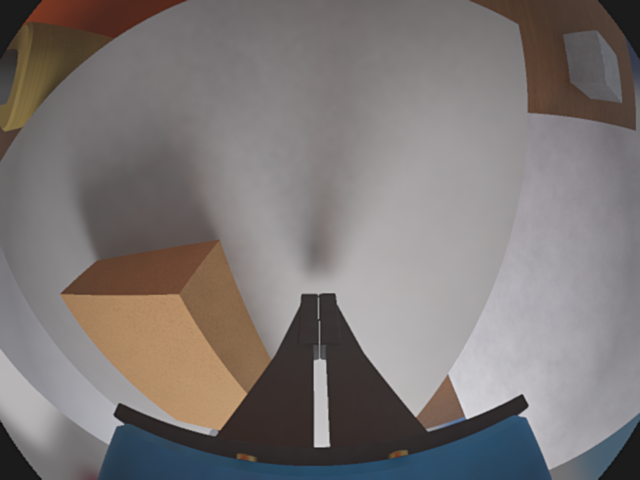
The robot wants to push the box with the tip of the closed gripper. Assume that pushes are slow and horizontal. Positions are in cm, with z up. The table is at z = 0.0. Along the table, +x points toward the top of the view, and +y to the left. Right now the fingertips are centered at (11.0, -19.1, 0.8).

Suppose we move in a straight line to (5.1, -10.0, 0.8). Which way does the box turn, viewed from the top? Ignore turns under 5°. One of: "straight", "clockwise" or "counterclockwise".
straight

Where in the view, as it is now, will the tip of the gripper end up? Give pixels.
(188, 358)

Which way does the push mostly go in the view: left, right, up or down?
left

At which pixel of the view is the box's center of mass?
(184, 365)

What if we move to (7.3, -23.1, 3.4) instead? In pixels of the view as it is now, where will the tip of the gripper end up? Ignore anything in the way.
(400, 383)

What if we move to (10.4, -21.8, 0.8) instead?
(375, 310)

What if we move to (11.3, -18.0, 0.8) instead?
(293, 297)

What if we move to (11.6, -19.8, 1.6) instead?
(336, 303)

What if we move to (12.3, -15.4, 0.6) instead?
(235, 275)
